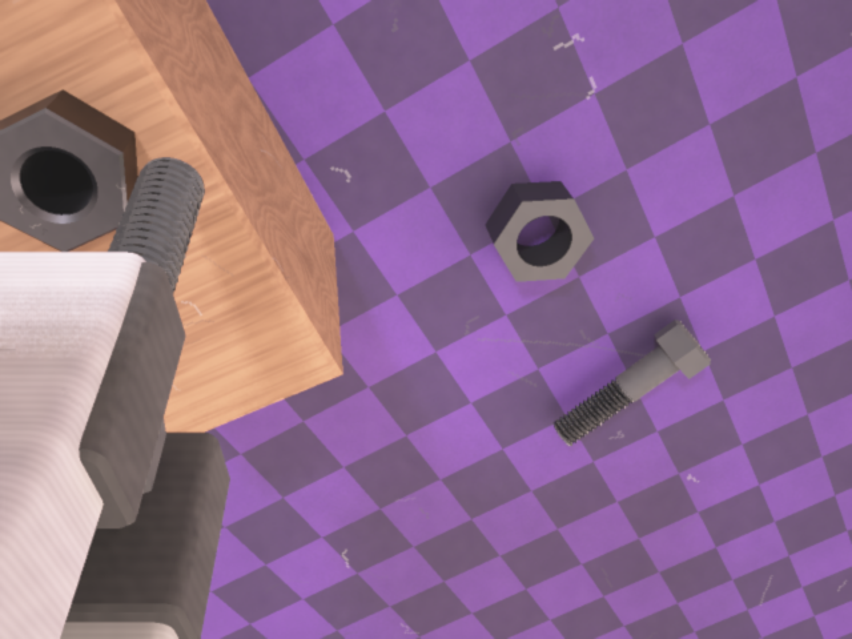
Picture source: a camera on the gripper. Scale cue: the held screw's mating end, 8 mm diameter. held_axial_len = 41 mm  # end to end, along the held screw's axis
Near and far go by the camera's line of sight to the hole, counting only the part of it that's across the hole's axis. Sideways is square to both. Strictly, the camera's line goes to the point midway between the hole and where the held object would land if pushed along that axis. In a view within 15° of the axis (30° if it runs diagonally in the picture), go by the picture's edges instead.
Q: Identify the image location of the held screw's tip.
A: (173, 182)

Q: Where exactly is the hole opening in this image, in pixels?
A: (54, 186)

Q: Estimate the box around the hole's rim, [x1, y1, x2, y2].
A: [17, 152, 91, 217]

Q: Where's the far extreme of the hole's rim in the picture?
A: (41, 212)

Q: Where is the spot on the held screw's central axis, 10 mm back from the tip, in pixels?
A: (154, 234)

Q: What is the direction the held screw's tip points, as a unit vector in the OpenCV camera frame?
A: [0.00, -0.72, 0.69]

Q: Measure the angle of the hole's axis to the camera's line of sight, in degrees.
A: 28°

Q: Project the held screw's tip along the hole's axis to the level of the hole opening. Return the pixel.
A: (175, 176)

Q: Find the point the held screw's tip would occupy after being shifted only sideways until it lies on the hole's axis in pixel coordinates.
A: (50, 192)

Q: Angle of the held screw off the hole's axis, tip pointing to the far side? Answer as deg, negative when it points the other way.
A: -15

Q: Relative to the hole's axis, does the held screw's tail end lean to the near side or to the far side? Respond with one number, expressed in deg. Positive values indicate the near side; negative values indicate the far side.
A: -15

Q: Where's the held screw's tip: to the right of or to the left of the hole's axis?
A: Right

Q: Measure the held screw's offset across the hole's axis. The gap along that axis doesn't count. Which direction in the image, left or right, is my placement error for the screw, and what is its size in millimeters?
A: Right, 12 mm

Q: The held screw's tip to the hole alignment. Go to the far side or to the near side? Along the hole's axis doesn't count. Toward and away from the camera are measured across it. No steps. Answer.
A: Far side

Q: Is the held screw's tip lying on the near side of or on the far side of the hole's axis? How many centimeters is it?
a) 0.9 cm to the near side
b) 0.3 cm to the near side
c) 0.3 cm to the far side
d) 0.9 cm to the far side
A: a

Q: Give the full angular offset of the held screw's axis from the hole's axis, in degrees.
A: 15°
